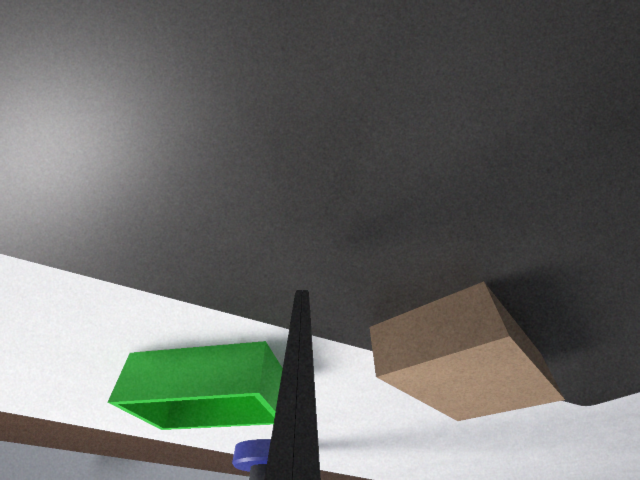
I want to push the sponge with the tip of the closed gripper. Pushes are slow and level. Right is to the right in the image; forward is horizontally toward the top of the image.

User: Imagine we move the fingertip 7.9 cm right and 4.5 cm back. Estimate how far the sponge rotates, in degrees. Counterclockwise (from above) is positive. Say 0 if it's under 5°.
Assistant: -7

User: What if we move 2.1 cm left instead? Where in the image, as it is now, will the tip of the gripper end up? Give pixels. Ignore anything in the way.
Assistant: [249, 292]
